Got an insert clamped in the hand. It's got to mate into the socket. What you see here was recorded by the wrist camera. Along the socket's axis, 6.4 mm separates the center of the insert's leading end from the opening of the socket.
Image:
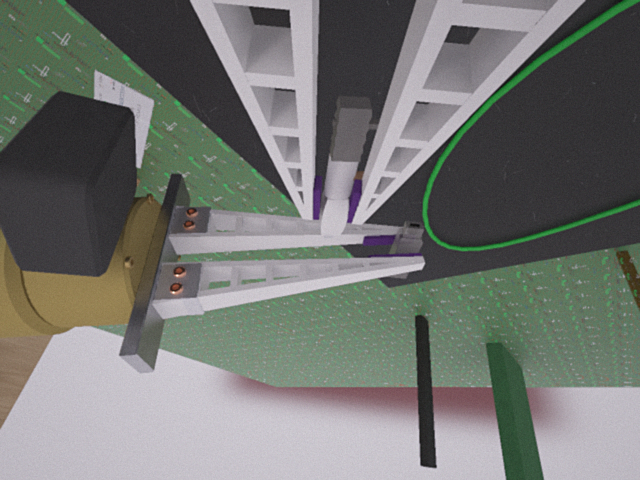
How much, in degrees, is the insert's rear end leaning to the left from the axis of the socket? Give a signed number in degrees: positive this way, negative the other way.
-3
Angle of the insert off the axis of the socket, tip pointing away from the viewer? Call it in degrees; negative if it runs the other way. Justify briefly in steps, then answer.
If it were straight, the insert would be seen about 39° from end-on
It's seen about 36° from end-on
Its rear end leans 39 - 36 = 3° toward the viewer, so its tip points away from the viewer
Answer: 3
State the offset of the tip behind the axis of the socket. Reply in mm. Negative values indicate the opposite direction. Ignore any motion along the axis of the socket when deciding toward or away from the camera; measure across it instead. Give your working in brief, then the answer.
Tip at [328, 236], socket at [415, 225]
Gap along the axis ≈ 6.4 mm
Pushed straight in, it lands at [327, 246]
Its miss has a component of 43.8 px toward the viewer
Scale that way ≈ 1.72 px/mm
Offset = 43.8 / 1.72 = 25.5 mm
Answer: -25.5
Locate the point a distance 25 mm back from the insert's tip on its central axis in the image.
[336, 194]
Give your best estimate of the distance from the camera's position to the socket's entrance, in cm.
15.7 cm
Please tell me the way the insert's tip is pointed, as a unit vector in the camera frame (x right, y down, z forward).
[-0.10, 0.57, 0.81]
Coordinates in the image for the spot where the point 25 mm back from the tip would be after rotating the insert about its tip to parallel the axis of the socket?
[333, 191]
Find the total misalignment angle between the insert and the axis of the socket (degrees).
4
